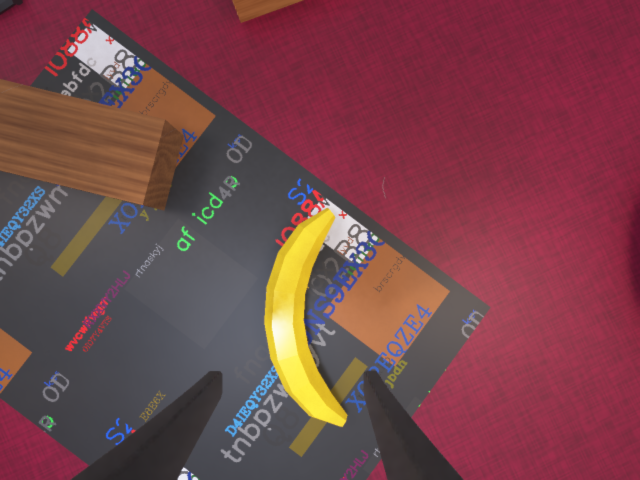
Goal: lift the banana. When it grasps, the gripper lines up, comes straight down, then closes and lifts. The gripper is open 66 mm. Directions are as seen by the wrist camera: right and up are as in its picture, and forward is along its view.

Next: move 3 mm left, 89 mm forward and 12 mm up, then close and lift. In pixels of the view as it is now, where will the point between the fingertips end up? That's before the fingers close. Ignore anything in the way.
[298, 314]

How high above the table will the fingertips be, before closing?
7 mm

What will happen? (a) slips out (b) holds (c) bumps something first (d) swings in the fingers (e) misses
b

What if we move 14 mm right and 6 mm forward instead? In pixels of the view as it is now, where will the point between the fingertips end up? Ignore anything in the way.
[322, 378]

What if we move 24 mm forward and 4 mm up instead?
[296, 356]

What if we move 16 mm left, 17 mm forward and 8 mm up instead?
[266, 353]

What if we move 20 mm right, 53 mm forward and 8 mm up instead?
[331, 334]

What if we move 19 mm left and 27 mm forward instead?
[263, 361]

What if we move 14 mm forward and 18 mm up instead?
[295, 336]

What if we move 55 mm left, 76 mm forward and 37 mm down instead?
[223, 388]
